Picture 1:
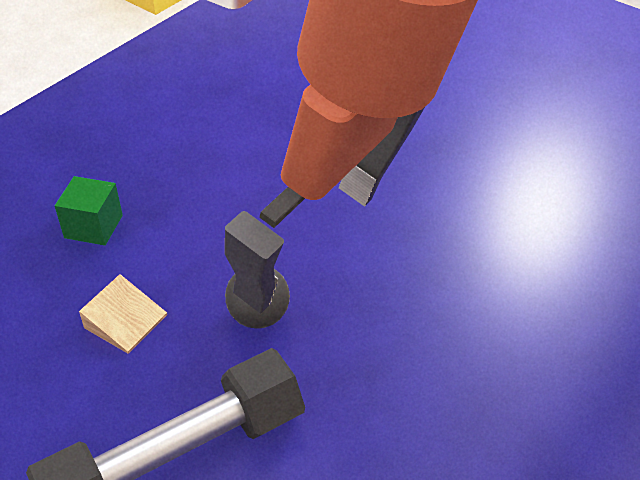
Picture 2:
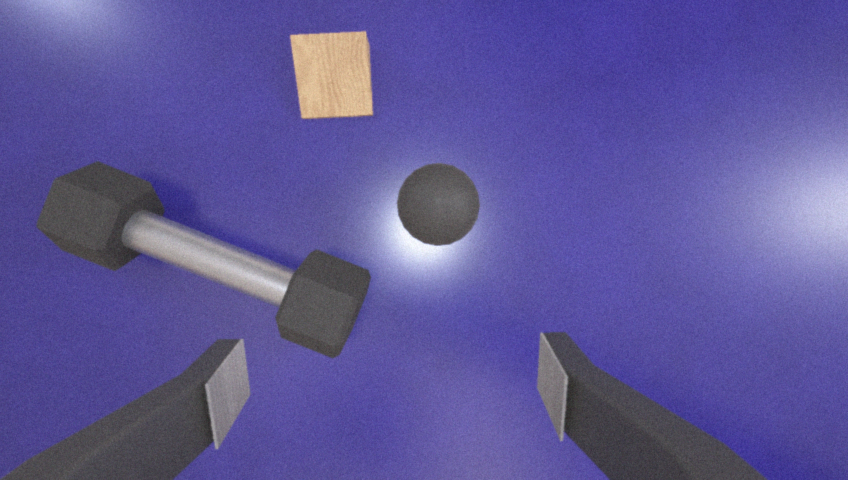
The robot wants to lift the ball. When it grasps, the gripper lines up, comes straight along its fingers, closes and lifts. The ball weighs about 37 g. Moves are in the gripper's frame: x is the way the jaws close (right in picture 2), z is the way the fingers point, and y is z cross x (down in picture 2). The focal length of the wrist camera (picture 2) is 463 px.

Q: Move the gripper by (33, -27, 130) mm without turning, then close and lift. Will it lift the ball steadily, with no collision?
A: Yes.

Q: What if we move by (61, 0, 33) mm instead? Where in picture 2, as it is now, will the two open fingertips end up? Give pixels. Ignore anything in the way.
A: (420, 321) and (662, 316)

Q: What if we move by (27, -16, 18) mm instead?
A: (331, 301) and (600, 296)

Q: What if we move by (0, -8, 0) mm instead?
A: (243, 345) and (539, 338)
